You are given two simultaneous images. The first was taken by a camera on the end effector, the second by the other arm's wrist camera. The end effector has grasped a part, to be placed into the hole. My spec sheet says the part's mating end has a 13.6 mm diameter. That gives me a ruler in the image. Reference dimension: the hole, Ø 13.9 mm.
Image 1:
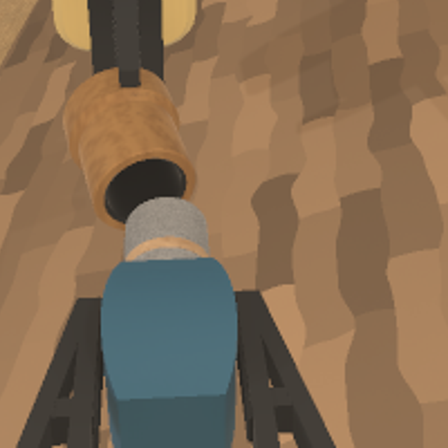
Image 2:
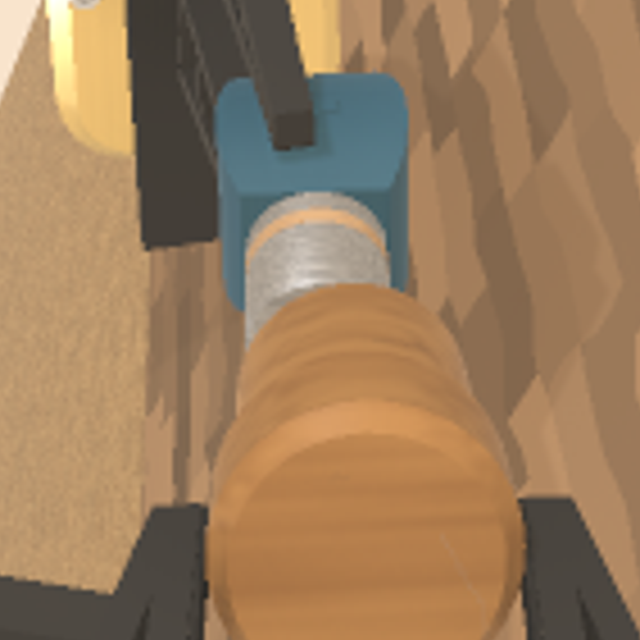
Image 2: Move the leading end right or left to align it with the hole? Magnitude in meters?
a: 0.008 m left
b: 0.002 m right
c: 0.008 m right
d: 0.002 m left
b

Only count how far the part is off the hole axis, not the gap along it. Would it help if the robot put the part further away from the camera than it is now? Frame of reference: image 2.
No

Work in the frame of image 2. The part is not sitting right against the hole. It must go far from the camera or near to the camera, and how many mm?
Near to the camera, by 1 mm.

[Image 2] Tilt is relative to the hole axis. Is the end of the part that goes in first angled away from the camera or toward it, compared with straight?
away

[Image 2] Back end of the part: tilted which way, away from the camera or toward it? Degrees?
Toward the camera, 15°
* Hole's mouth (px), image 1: [145, 192]
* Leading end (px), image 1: [166, 225]
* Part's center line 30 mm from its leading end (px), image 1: [171, 404]
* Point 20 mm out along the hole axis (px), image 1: [178, 283]
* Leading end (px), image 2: [320, 344]
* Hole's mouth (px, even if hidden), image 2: [352, 392]
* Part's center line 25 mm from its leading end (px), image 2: [313, 176]
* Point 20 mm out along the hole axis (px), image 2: [343, 288]
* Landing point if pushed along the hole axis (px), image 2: [323, 403]
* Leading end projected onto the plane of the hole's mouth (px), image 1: [149, 180]
